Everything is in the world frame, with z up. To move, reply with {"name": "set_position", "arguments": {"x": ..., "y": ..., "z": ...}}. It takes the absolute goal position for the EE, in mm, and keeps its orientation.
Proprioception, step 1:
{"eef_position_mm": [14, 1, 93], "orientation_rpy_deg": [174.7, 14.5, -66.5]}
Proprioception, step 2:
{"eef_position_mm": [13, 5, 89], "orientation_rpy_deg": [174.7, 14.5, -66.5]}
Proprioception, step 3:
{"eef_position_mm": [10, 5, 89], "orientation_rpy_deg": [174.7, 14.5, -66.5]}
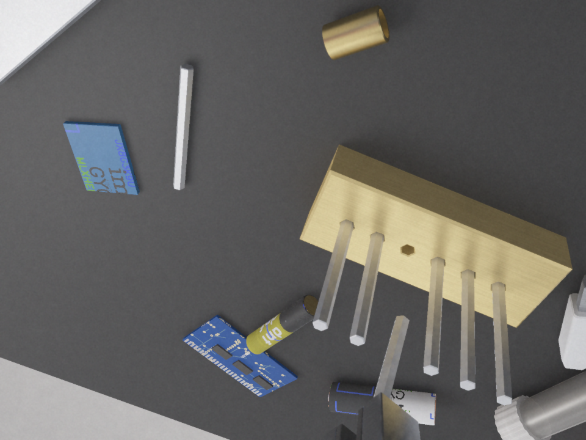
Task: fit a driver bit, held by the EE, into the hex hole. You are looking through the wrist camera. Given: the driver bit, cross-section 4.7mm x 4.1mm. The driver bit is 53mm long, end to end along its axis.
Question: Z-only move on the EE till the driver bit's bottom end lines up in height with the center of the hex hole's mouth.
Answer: {"name": "set_position", "arguments": {"x": 10, "y": 5, "z": 60}}
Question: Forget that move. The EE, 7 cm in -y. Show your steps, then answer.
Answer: Now at [10, 5, 89]
Move by [0, -70, 0]
x: 10 + 0 = 10
y: 5 - 70 = -65
z: 89 + 0 = 89
Answer: {"name": "set_position", "arguments": {"x": 10, "y": -65, "z": 89}}
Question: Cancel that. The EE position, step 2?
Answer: [13, 5, 89]
